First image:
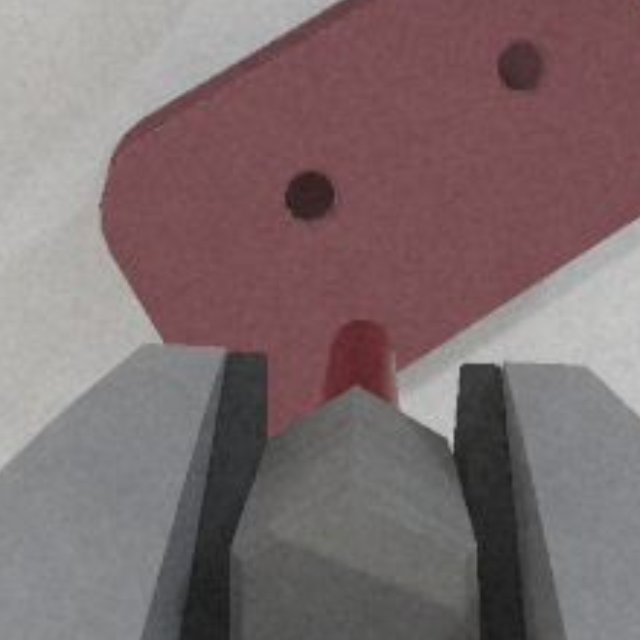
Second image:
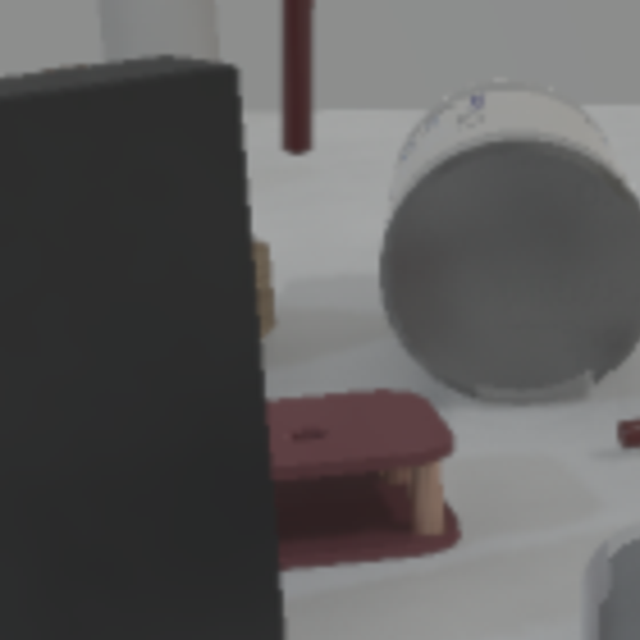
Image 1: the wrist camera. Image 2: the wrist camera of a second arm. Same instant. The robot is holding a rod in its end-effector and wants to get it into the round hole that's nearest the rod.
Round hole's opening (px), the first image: [311, 198]
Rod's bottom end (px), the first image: [361, 351]
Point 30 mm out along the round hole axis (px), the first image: [349, 272]
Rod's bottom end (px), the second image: [297, 150]
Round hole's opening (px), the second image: [307, 434]
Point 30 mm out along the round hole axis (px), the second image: [292, 249]
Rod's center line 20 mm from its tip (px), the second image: [297, 26]
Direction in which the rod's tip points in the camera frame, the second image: [0.05, 0.92, 0.39]
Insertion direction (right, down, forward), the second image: [0.10, 0.98, 0.17]
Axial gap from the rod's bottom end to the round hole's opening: 0.0454 m
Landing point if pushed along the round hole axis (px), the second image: [319, 431]
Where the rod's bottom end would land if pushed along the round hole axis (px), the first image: [299, 214]

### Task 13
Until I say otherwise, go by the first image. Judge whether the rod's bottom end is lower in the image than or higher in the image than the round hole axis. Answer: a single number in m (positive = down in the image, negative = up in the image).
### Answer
+0.0018

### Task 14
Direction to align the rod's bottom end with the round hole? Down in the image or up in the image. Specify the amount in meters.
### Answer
Up, 0.0018 m

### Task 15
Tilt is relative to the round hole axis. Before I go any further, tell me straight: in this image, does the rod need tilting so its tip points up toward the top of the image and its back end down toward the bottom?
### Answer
Yes

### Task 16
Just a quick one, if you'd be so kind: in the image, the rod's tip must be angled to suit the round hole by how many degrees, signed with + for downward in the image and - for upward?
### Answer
-10°

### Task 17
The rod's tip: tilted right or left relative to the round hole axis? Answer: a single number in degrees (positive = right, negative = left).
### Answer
+9

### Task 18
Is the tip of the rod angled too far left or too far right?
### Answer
Too far right
